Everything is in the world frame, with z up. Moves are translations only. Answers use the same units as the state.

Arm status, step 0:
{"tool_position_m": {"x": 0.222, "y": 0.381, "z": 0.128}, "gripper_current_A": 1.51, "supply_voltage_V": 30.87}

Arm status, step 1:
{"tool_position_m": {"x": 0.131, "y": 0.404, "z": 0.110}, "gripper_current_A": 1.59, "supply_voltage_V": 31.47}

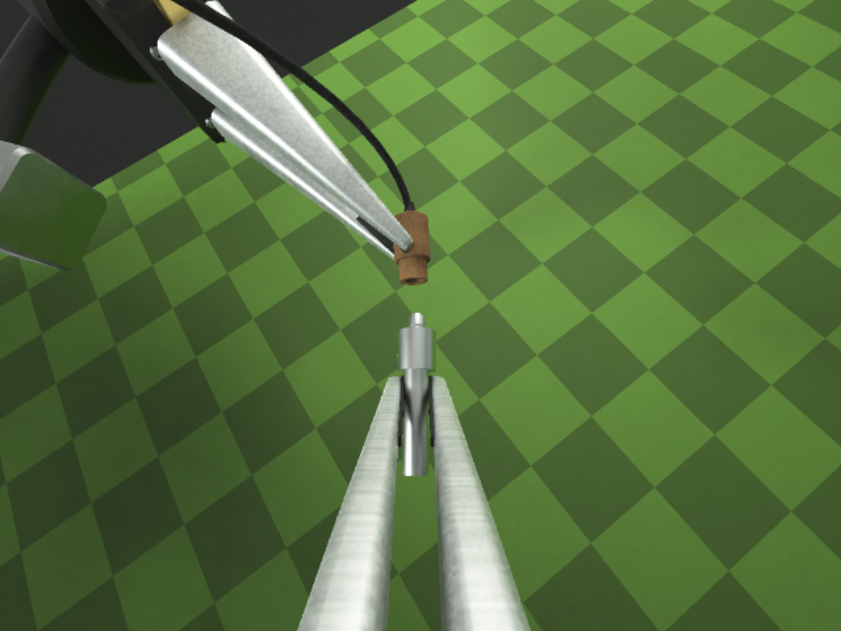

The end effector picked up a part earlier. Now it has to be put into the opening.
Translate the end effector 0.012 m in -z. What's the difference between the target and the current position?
{"x": 0.000, "y": 0.000, "z": -0.012}
